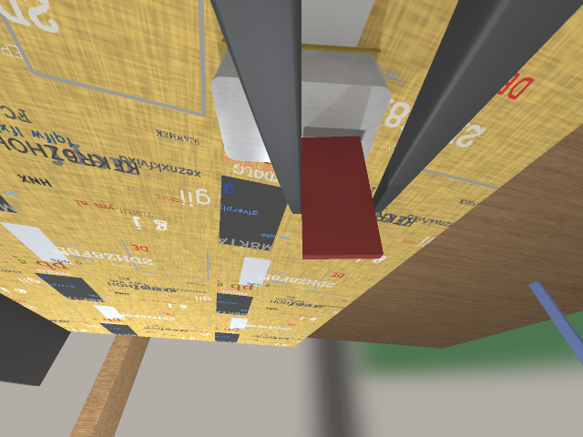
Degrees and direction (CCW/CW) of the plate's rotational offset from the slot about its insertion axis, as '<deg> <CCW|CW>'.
5.0 CCW

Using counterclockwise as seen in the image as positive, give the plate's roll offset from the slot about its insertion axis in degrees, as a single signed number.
5.0

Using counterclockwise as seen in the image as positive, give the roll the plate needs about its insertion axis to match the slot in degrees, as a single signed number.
-5.0

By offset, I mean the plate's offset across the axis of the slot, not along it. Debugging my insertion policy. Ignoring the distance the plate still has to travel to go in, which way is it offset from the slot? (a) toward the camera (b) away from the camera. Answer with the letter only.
b

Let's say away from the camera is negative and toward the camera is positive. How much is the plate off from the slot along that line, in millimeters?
-1.2 mm

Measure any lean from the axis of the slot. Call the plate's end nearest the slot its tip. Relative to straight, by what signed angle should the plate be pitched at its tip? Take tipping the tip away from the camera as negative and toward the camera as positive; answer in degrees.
-6.6°

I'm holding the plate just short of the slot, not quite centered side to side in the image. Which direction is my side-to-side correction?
Rightward.

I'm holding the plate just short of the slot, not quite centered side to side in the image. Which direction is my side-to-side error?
Leftward.

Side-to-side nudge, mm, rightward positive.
3.4 mm
